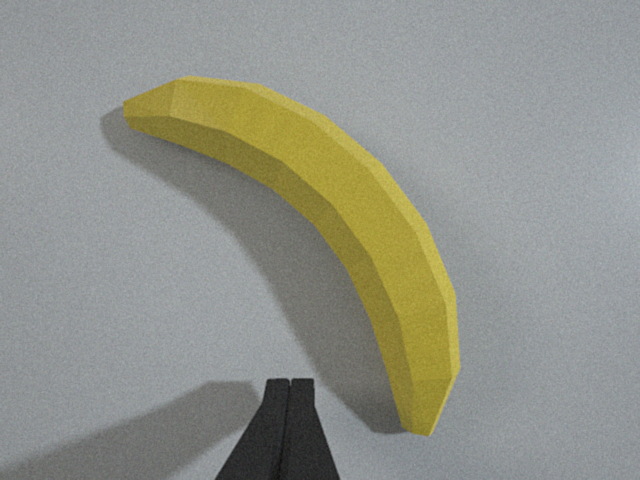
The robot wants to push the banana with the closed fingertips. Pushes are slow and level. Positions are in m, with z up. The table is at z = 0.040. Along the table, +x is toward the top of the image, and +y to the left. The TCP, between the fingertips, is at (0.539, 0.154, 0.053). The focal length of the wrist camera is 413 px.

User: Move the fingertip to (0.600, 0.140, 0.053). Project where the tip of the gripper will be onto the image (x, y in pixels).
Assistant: (340, 181)

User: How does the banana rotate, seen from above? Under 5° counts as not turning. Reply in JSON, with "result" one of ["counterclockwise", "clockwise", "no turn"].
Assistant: {"result": "counterclockwise"}

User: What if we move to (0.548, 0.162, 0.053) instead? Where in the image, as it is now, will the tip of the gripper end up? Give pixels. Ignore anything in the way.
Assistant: (263, 363)

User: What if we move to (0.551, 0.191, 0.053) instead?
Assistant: (158, 352)
